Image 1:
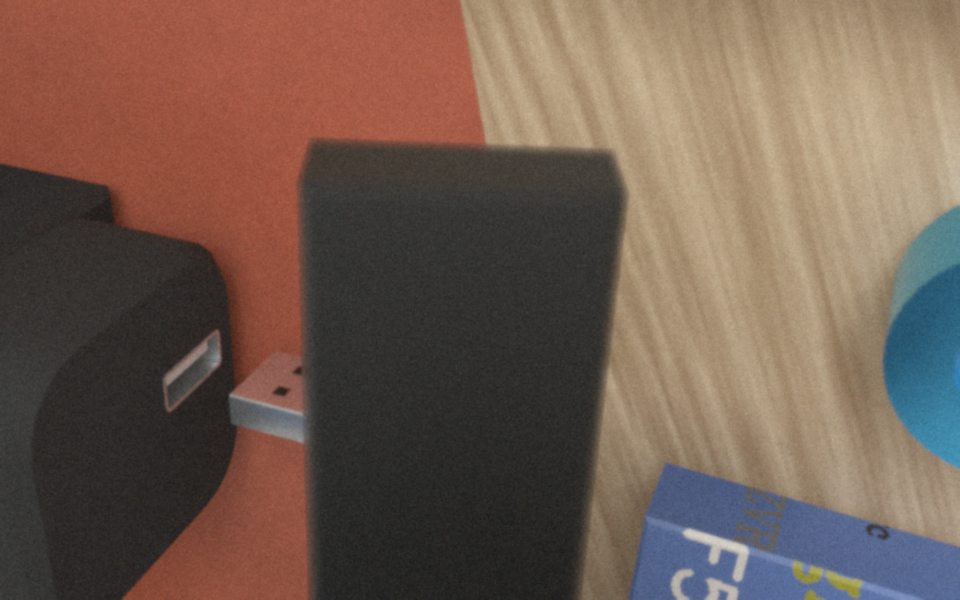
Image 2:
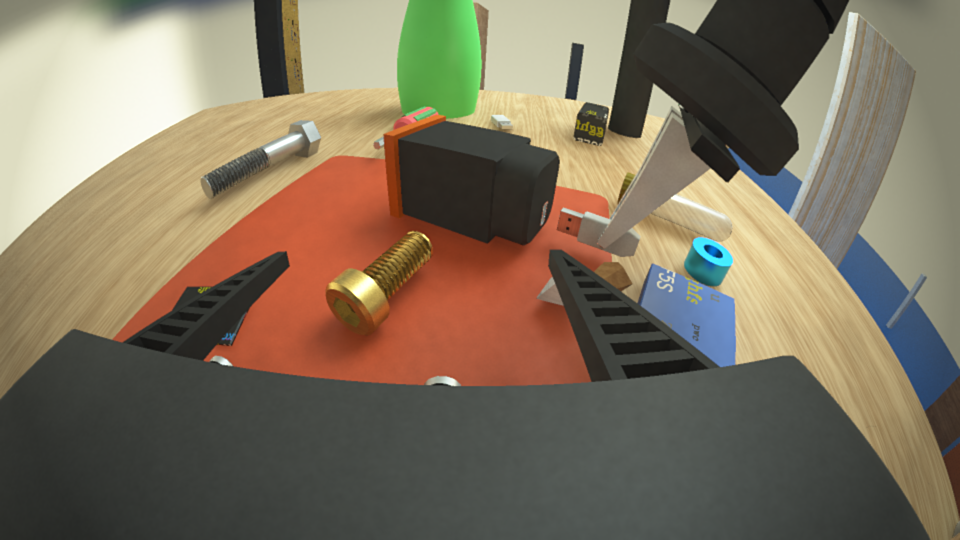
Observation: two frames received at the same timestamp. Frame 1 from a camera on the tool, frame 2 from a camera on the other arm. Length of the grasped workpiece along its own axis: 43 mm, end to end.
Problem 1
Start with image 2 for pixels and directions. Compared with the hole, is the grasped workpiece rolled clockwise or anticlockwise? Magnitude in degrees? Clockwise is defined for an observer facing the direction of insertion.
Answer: 2° clockwise
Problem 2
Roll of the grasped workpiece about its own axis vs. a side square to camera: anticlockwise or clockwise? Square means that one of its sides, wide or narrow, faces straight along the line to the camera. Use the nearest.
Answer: anticlockwise
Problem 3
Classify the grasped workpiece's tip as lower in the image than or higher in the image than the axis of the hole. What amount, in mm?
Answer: 0.1 mm higher
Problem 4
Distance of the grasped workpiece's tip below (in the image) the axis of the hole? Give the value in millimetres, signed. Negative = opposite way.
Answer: -0.1
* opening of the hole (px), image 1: [193, 369]
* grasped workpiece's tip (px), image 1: [252, 386]
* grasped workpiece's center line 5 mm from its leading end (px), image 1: [287, 394]
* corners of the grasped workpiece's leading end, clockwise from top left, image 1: [227, 394], [275, 349], [276, 378], [229, 424]
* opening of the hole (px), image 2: [543, 213]
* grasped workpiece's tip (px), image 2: [559, 218]
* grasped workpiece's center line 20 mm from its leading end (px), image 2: [595, 231]
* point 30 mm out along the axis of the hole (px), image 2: [597, 232]
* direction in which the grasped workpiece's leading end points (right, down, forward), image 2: [-0.87, -0.34, 0.35]
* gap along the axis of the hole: 9.0 mm
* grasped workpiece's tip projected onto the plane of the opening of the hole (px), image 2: [543, 213]
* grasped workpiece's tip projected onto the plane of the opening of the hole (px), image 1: [192, 370]
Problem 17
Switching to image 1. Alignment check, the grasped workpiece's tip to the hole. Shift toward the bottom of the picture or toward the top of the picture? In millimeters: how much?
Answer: 0.1 mm up
